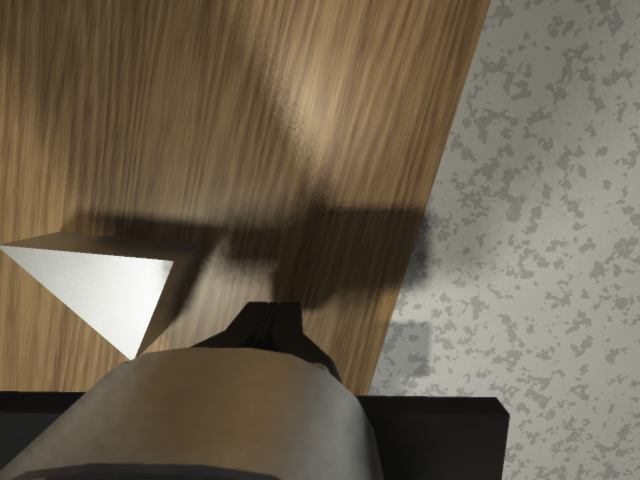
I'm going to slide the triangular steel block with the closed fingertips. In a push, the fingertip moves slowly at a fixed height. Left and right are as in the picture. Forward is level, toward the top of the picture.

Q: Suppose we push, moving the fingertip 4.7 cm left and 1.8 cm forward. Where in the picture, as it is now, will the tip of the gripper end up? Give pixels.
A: (146, 276)

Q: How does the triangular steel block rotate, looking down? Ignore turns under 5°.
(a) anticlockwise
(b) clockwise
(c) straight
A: a
